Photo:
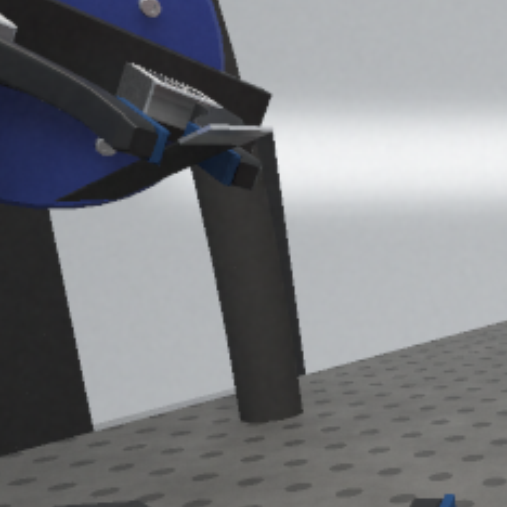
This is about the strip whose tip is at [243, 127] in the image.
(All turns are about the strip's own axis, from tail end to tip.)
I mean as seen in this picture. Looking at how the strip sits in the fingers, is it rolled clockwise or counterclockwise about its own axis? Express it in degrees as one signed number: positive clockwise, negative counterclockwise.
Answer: -18.8
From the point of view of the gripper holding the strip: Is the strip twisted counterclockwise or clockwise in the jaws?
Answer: Clockwise
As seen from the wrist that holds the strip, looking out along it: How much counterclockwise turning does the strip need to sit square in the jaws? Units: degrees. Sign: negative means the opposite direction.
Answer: 18.8
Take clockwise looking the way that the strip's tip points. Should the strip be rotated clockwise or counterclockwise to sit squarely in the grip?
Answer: Counterclockwise
